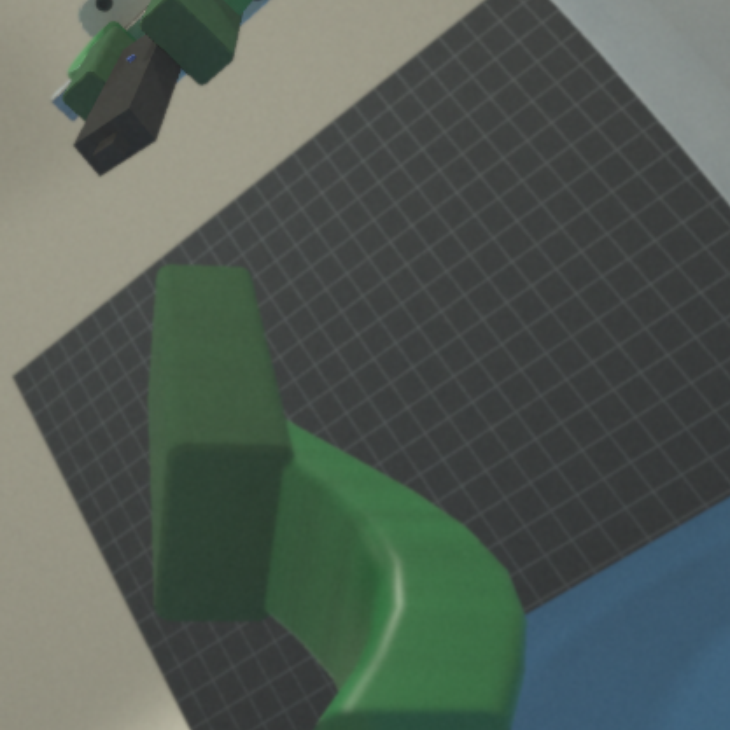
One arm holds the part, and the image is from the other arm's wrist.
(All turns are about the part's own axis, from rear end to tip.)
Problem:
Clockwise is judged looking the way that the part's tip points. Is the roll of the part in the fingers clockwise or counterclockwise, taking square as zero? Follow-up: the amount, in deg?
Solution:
7.7° counterclockwise

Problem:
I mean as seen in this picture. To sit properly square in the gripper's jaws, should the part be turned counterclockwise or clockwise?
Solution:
Counterclockwise

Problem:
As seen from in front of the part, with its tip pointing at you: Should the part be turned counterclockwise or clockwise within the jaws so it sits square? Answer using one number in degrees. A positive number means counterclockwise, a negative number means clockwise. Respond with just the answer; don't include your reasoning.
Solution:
7.7

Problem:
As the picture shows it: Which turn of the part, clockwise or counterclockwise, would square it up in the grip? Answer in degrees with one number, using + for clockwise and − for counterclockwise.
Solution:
-7.7
